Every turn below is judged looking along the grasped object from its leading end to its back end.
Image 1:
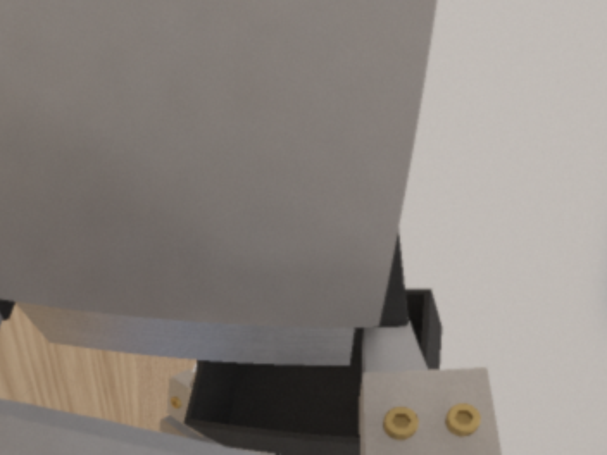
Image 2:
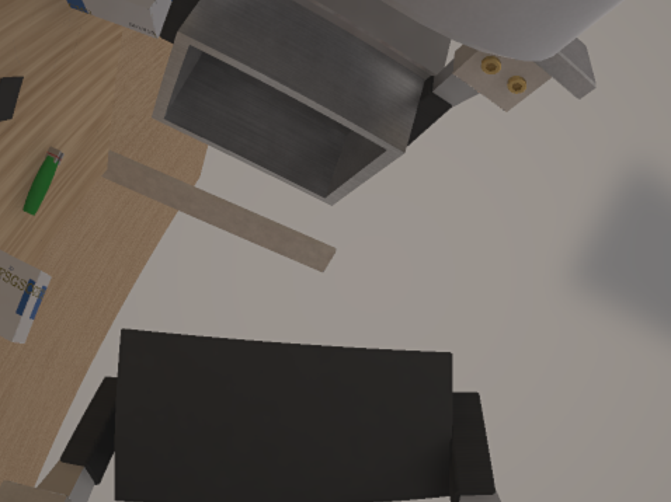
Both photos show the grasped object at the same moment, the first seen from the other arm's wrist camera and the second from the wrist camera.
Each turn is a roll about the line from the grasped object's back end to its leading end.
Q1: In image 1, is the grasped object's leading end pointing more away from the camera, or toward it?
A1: Toward
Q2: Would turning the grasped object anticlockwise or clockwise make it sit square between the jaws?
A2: Clockwise
